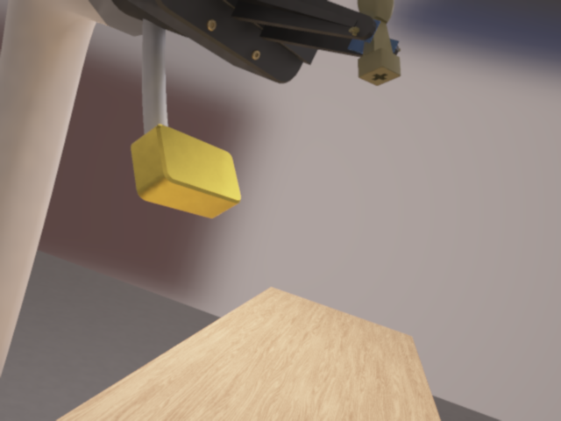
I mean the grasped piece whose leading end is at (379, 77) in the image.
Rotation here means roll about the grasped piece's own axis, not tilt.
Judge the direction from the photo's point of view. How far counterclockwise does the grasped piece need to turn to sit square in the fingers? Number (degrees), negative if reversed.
-12
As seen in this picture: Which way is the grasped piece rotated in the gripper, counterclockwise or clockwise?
counterclockwise
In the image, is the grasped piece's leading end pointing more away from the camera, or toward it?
toward
